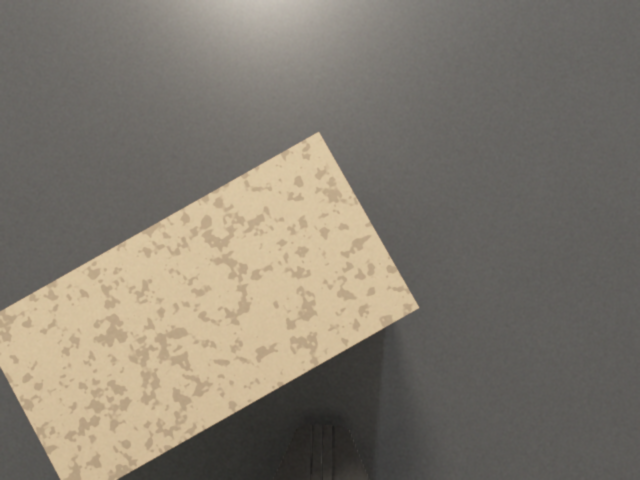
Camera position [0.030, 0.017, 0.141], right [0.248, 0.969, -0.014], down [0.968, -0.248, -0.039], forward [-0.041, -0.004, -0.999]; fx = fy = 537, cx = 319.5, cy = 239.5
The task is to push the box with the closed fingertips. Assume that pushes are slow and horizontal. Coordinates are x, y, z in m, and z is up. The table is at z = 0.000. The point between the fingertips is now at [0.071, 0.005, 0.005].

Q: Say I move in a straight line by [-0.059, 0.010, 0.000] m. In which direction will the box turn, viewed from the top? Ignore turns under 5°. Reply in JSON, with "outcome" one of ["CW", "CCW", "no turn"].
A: {"outcome": "CCW"}
